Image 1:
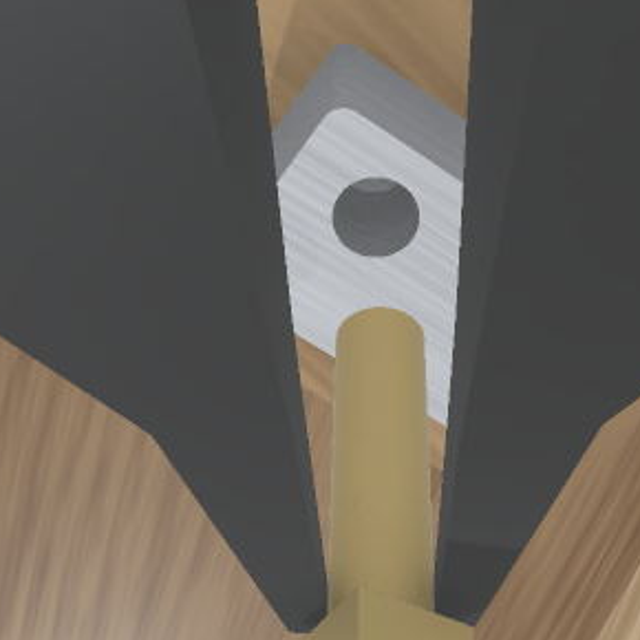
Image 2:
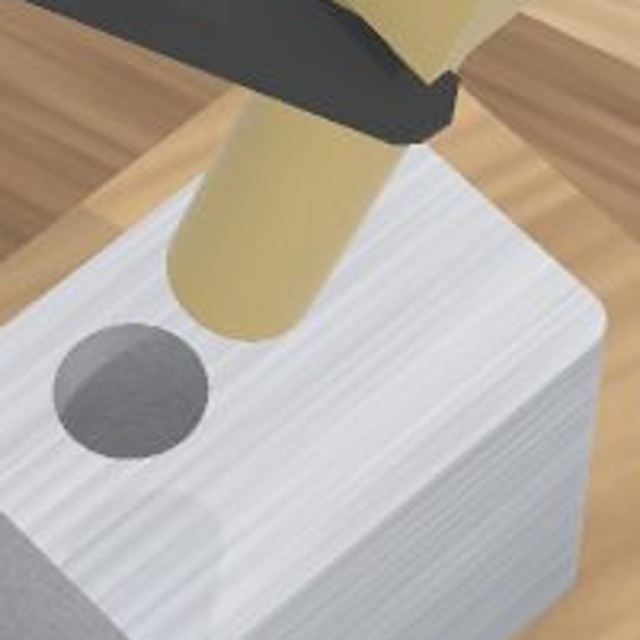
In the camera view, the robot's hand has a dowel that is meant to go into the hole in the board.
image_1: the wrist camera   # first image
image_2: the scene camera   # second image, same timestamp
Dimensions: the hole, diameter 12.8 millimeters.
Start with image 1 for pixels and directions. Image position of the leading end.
(380, 340)
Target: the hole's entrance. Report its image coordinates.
(375, 217)
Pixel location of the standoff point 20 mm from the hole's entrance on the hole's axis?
(377, 269)
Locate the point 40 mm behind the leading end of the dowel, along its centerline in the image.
(381, 578)
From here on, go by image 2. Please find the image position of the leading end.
(241, 271)
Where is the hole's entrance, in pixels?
(130, 390)
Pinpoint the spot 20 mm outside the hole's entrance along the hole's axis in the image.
(118, 264)
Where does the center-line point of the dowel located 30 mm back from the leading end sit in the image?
(348, 83)
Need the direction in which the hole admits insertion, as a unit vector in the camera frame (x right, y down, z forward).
[-0.01, 0.48, 0.87]
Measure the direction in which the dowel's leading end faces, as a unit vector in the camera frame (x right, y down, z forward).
[-0.28, 0.41, 0.87]
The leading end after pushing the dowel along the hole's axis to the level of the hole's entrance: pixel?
(247, 409)
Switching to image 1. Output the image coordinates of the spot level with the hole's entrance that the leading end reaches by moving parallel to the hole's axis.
(378, 277)
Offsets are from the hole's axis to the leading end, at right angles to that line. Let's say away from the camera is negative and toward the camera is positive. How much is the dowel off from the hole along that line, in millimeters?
-9.8 mm
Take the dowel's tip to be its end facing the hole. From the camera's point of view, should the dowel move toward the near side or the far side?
Toward the near side.
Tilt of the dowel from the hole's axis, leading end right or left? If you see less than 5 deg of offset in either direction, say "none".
none
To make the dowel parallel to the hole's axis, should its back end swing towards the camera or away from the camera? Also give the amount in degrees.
Towards, 16 deg
